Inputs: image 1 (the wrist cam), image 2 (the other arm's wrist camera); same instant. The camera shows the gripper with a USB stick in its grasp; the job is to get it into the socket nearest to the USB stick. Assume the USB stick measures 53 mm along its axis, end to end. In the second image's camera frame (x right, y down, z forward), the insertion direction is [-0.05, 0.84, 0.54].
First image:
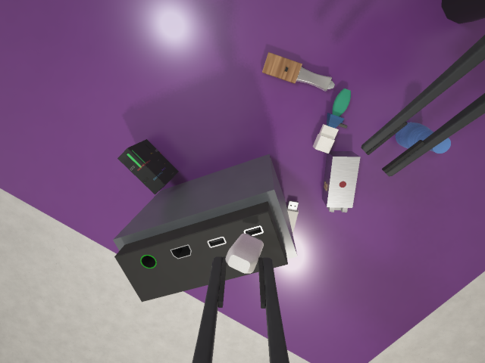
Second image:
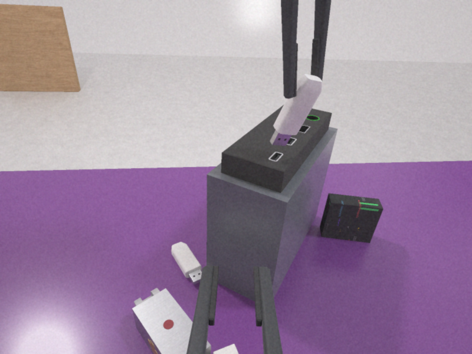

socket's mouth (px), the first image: [253, 231]
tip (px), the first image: [253, 239]
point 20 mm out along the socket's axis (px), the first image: [252, 246]
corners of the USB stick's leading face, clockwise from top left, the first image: [246, 233], [261, 239], [259, 245], [244, 238]
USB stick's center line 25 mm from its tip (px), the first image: [247, 249]
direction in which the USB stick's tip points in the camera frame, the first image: [0.18, -0.04, 0.98]
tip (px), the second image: [277, 143]
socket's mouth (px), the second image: [276, 156]
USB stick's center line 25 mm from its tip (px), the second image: [293, 114]
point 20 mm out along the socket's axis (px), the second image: [279, 131]
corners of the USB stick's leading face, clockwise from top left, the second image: [269, 141], [283, 142], [285, 146], [272, 145]
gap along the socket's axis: 10.6 mm
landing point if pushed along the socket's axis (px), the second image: [275, 156]
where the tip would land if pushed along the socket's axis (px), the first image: [253, 231]

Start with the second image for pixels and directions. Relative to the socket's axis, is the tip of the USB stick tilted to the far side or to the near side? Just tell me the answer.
far side

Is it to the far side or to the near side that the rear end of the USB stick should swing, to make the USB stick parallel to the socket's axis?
far side

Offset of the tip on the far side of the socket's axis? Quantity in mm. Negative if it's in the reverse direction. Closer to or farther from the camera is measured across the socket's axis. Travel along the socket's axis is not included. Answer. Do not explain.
0.1

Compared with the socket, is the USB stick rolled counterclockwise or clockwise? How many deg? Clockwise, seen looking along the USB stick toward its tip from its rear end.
40 deg clockwise

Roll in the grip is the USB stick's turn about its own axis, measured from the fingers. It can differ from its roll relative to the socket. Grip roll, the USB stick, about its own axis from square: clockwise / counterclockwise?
clockwise

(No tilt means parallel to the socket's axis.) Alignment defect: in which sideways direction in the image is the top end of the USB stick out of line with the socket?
Right

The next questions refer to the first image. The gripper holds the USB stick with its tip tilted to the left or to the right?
The tip is tilted to the right.

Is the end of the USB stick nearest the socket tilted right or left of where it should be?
right
